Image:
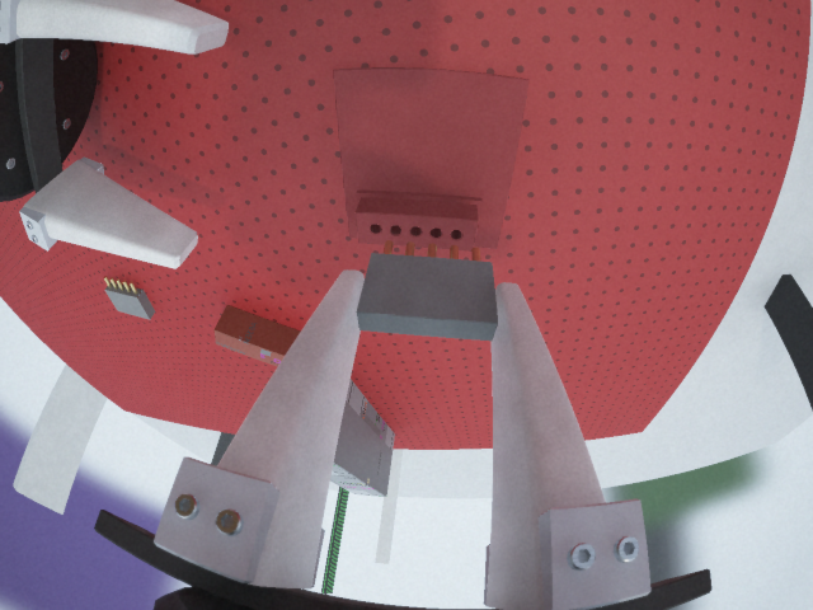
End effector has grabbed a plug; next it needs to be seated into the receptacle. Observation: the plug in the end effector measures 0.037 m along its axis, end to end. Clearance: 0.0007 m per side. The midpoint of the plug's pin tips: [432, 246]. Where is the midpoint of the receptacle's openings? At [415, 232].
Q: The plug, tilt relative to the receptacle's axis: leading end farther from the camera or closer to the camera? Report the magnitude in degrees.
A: Closer, 1.2 degrees

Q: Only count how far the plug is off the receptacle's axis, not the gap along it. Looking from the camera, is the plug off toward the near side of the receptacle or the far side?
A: Near side

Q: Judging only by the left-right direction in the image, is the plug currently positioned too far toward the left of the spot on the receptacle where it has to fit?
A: No

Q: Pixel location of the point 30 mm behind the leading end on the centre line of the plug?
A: [428, 308]

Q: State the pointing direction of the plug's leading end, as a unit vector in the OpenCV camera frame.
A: [0.10, -0.75, 0.65]

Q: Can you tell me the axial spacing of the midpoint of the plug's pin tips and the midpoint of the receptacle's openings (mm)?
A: 10 mm

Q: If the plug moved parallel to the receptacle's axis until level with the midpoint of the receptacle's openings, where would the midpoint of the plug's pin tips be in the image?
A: [433, 230]

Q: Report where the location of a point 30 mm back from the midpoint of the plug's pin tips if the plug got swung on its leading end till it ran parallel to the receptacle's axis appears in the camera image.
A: [427, 307]
